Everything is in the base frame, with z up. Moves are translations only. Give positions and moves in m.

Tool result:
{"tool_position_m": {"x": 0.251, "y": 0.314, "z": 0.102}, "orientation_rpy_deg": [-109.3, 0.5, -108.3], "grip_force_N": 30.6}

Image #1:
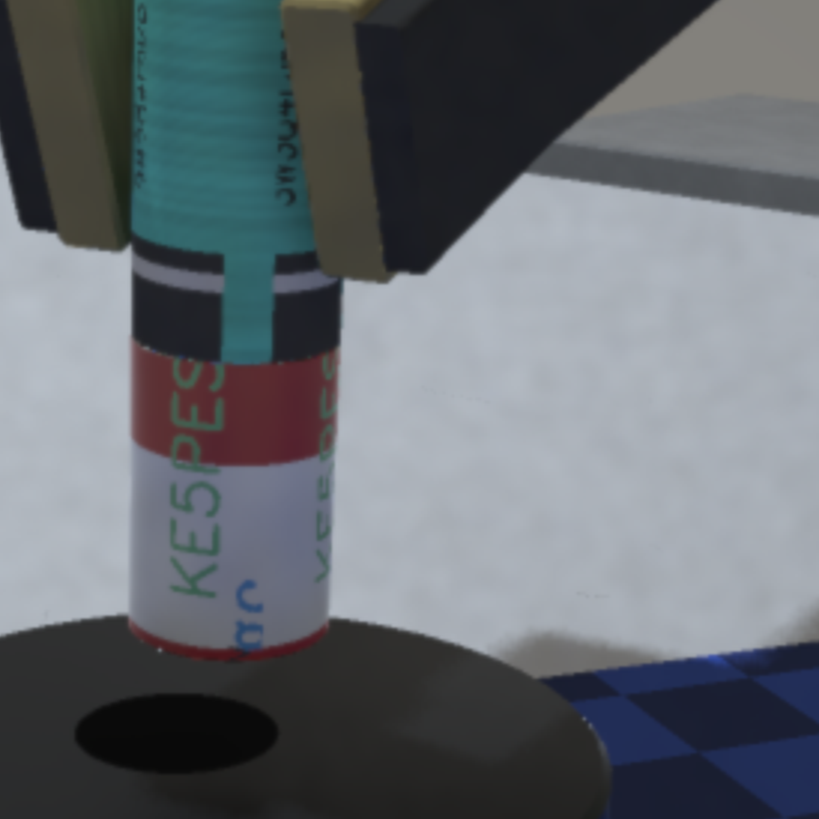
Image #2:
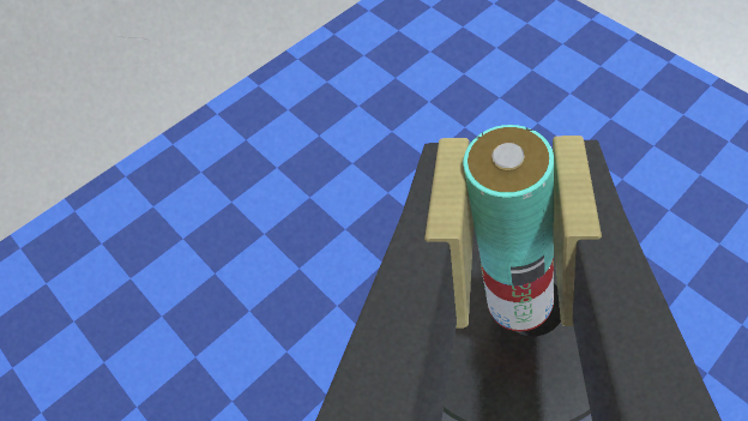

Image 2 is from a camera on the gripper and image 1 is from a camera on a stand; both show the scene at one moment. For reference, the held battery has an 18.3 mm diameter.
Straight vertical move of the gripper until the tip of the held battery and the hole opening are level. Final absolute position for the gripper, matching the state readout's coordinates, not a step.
{"x": 0.251, "y": 0.314, "z": 0.092}

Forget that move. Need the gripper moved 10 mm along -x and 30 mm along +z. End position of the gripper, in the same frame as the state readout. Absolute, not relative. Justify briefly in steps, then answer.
Now at {"x": 0.251, "y": 0.314, "z": 0.102}
Move by {"x": -0.010, "y": 0.000, "z": 0.030}
x: 0.251 - 0.010 = 0.241
y: 0.314 + 0.000 = 0.314
z: 0.102 + 0.030 = 0.132
So: {"x": 0.241, "y": 0.314, "z": 0.132}
